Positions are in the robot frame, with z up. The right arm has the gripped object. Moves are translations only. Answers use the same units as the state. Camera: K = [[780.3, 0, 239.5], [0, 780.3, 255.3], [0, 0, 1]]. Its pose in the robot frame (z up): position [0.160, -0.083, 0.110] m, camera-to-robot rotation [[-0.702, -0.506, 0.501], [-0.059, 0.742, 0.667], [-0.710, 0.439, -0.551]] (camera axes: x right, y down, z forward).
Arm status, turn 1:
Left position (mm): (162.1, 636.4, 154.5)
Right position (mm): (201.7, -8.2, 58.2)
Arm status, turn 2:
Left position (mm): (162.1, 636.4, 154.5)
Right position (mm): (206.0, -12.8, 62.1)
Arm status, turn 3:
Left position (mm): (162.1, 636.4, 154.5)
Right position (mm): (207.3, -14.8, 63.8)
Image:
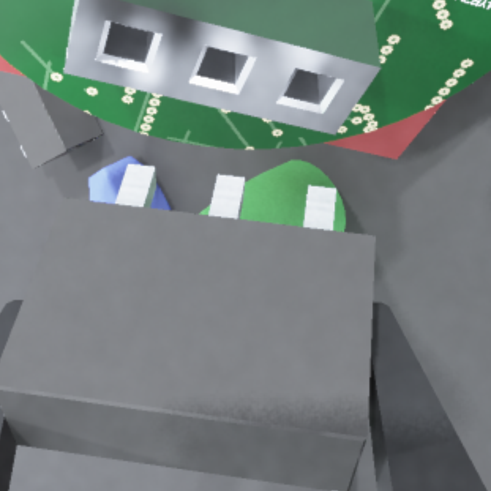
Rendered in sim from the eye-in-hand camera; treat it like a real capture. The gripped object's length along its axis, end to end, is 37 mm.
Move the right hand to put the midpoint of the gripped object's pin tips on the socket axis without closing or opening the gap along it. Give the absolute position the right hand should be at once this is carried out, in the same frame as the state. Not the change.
(206.0, -26.1, 67.5)
